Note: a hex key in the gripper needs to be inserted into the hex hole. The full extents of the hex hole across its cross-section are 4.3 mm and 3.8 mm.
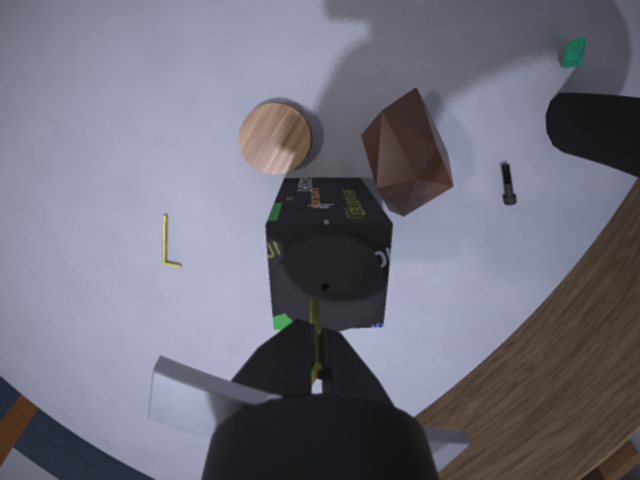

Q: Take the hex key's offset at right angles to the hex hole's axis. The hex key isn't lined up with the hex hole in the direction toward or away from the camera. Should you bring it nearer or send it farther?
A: Nearer
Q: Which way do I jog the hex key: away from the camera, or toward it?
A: toward
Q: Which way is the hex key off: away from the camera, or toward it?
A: away
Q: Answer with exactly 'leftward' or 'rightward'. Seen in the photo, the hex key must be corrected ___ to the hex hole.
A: rightward
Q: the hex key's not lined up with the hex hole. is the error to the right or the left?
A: to the left
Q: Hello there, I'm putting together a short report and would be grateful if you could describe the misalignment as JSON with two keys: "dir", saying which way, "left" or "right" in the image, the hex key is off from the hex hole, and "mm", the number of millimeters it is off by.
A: {"dir": "left", "mm": 5.6}
